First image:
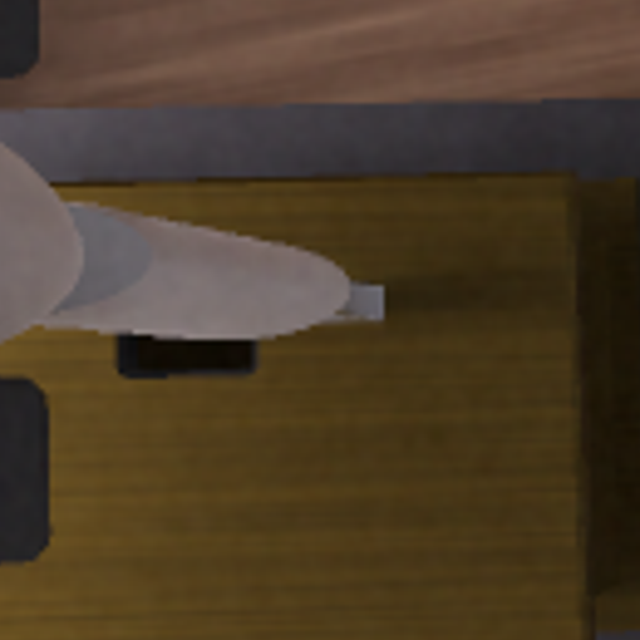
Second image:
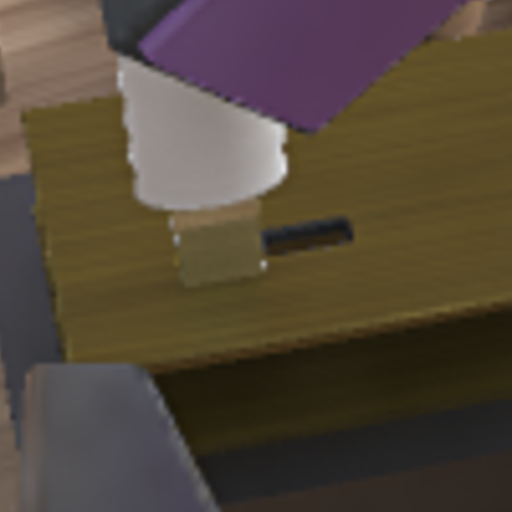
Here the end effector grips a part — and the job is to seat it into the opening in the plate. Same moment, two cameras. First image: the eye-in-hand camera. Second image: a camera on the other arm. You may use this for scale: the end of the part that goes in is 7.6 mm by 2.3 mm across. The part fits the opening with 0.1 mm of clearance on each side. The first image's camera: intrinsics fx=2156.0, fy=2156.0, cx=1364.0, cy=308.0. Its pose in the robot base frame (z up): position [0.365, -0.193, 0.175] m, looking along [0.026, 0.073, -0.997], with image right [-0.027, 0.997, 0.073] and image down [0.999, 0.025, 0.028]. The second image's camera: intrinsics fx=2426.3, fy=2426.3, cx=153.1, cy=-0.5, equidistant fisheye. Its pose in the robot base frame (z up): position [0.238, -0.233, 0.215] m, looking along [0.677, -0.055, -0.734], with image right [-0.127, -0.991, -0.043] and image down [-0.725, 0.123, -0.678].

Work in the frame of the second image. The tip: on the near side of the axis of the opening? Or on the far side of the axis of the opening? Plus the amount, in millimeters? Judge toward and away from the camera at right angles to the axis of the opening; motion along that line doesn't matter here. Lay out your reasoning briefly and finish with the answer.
The second image: tip at (220, 271), opening at (307, 236)
The first image: tip at (323, 304), opening at (186, 351)
Let g be the gap along the axis, d the offset away from the second image's camera, and s the offset to the right in the second image
s ≈ -8.1 mm
In the second image it looks -3.3 mm out along the axis: 0.6 g + 0.8 d + 0.02 s = -3.3
In the first image it looks -2.1 mm across the axis (down is positive): 0.96 d - 0.27 s = -2.1
Solving: g = 0.7 mm, d = -4.5 mm
So: 4.5 mm to the near side
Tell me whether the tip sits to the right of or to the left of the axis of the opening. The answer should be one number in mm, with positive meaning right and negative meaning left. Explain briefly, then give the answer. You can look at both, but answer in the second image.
Tip at (220, 271), opening at (307, 236)
Gap along the axis ≈ 0.7 mm
Pushed straight in, it lands at (221, 275)
Its miss has a component of 86.5 px left
Scale that way ≈ 10.72 px/mm
Offset = 86.5 / 10.72 = 8.1 mm
So: -8.1
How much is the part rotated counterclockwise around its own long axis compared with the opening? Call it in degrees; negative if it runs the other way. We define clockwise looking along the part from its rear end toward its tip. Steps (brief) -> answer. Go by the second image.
Across its tip, its midline runs from (180, 278) to (261, 263)
Matched to the opening, that would run from (180, 279) to (261, 263)
So it's rolled about 1° clockwise
So: -1
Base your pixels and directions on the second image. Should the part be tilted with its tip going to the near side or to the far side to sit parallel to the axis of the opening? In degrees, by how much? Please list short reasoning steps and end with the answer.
If it were straight, the part would be seen about 36° from end-on
It's seen about 32° from end-on
Its rear end leans 36 - 32 = 4° to the near side, so its tip points to the far side
So: 4° to the near side
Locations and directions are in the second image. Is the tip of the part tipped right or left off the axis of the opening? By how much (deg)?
2° right
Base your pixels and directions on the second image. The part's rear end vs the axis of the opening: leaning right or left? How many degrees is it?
2° left
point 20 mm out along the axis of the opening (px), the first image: (13, 368)
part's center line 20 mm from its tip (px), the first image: (191, 284)
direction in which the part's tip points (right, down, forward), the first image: [-0.12, 0.05, 0.99]
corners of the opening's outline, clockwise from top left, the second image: (263, 233), (344, 218), (351, 239), (268, 254)
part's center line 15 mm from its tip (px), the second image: (211, 182)
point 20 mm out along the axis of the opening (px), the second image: (308, 98)
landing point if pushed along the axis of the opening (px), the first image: (327, 304)
